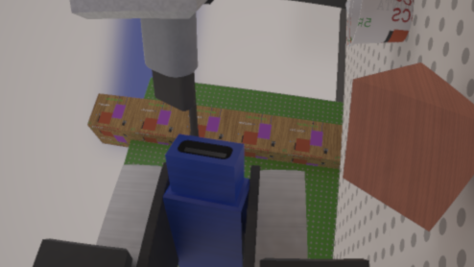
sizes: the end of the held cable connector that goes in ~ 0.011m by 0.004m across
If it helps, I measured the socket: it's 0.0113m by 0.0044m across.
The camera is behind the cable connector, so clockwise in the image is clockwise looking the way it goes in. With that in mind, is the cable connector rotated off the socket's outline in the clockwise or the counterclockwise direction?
It's rotated off in the clockwise direction.
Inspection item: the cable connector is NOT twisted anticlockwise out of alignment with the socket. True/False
True
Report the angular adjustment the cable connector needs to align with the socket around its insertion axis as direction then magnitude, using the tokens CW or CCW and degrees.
CCW 24
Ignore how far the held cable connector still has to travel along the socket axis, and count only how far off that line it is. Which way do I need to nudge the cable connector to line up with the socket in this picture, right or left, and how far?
Right, 5.5 mm
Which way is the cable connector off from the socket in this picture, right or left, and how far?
Left, 5.5 mm
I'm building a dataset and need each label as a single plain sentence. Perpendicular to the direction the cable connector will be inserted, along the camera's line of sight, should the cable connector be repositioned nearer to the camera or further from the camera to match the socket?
It should be repositioned nearer to the camera.
